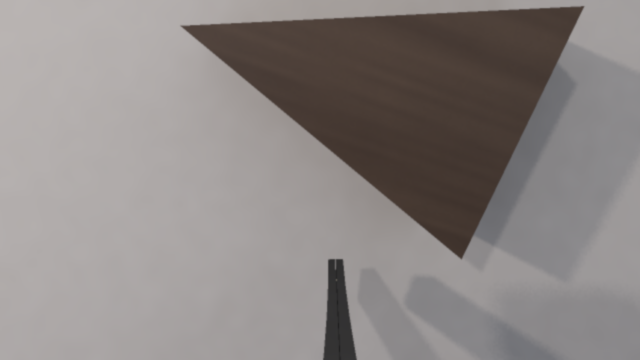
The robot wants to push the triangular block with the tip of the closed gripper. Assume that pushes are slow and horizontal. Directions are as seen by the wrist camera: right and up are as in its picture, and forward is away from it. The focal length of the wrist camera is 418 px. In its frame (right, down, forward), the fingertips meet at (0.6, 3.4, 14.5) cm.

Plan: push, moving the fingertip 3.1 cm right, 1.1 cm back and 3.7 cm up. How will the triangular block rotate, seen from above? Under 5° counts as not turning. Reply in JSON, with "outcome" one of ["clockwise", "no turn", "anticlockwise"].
{"outcome": "anticlockwise"}
